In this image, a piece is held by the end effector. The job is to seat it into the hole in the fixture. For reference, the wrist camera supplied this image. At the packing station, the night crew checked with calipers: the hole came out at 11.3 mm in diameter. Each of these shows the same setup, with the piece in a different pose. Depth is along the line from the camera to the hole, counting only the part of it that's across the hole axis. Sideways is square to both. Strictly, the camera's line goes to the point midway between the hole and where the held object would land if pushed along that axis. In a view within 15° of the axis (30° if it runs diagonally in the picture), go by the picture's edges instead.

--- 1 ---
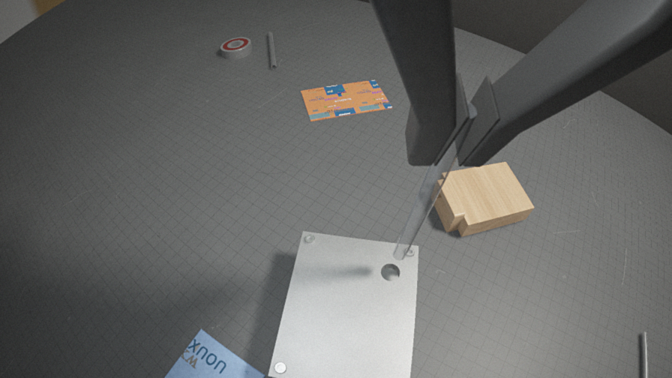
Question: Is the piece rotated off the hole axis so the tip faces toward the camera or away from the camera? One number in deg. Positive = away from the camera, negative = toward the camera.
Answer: 6
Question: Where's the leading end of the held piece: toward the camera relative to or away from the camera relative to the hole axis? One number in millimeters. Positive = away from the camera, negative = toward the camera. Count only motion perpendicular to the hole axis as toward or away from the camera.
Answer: -1
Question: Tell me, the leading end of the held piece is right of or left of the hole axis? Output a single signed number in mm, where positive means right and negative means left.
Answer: 1
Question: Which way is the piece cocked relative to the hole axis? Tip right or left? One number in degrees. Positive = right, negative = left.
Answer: -3
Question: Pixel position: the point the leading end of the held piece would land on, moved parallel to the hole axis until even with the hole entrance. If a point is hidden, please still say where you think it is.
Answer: [392, 273]
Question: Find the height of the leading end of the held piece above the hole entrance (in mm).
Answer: 25 mm

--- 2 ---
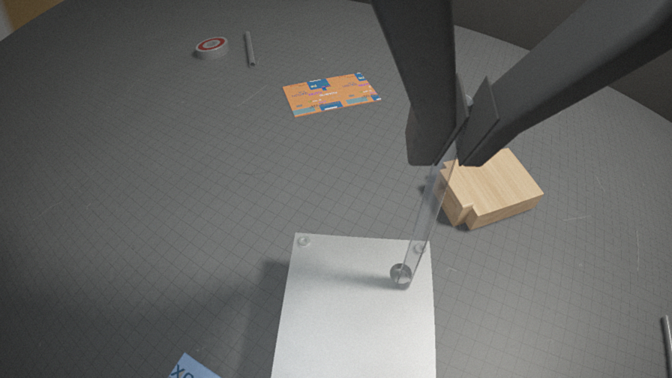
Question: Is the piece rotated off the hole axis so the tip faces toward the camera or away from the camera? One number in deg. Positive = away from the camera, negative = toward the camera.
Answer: -3
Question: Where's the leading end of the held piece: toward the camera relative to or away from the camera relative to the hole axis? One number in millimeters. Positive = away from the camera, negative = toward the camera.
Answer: -5
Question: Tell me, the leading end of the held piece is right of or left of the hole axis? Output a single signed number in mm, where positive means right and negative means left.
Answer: 3
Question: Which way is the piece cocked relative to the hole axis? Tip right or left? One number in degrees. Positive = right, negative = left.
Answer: 2
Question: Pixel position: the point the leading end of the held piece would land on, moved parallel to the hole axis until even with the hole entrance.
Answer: [403, 284]
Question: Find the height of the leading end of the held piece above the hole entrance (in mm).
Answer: 0 mm

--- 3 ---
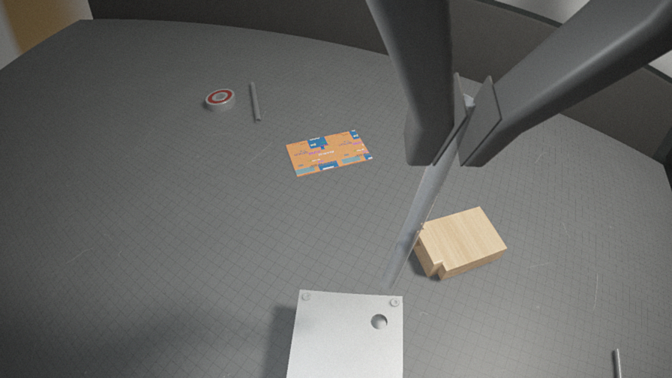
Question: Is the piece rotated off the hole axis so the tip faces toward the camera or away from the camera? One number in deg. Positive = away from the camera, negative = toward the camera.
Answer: -2
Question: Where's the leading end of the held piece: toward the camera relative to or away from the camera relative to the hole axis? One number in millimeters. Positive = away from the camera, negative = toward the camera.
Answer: -5
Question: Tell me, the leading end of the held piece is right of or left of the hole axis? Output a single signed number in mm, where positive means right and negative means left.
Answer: -2
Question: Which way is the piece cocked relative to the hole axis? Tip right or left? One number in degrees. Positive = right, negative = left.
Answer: -5
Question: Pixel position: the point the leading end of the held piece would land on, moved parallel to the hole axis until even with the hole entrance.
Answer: [373, 327]
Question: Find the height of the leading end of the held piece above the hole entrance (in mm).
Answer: 67 mm

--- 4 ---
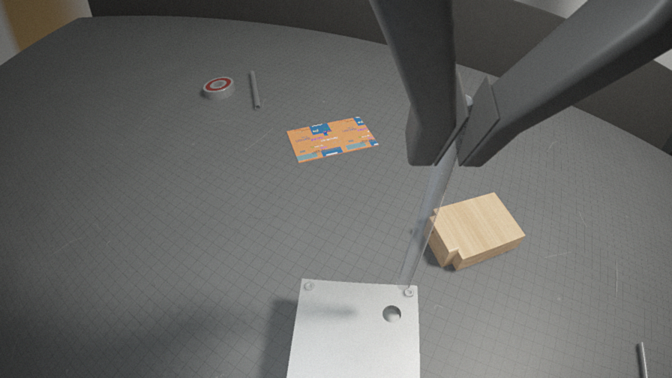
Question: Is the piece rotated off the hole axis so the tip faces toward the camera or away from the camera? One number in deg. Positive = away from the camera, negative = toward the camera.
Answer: 0
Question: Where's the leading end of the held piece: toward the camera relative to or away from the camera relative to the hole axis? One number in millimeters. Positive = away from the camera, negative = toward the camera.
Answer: 0
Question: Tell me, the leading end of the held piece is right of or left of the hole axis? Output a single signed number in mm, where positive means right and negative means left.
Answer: 0
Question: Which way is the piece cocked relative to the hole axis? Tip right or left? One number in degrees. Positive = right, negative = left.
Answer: 0
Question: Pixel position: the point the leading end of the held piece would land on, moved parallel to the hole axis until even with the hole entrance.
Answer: [391, 313]
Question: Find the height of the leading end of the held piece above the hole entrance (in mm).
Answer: 39 mm

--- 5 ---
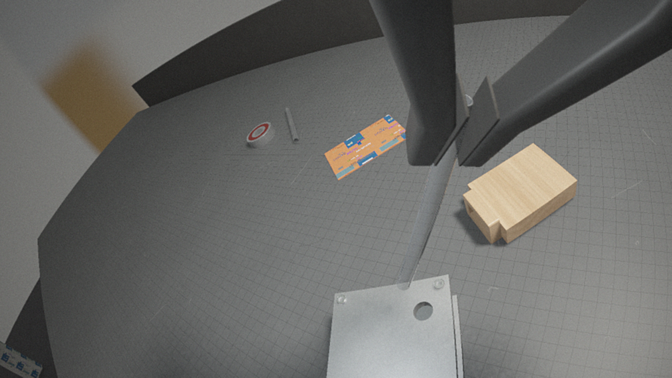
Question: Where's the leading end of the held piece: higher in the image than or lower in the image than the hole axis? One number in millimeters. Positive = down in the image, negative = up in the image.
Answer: -5
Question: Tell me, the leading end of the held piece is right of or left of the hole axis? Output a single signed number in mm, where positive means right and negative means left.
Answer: -3
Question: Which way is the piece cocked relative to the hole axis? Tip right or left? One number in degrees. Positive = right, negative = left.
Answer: -26
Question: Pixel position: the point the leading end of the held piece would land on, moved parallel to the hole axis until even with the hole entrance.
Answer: [417, 304]
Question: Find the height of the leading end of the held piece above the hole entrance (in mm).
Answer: 27 mm

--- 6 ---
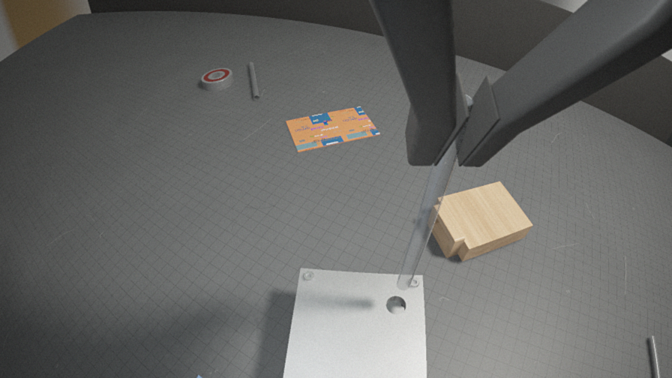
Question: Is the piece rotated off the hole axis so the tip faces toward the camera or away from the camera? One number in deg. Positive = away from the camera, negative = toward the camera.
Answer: 0
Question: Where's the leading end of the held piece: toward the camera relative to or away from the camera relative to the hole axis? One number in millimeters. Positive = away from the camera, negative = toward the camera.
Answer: 0
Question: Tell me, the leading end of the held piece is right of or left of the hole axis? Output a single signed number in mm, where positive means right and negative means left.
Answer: 0
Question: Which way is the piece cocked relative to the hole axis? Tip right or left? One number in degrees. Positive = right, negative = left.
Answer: 0
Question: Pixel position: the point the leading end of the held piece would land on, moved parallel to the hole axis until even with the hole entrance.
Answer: [395, 304]
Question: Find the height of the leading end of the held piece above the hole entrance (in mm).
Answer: 25 mm
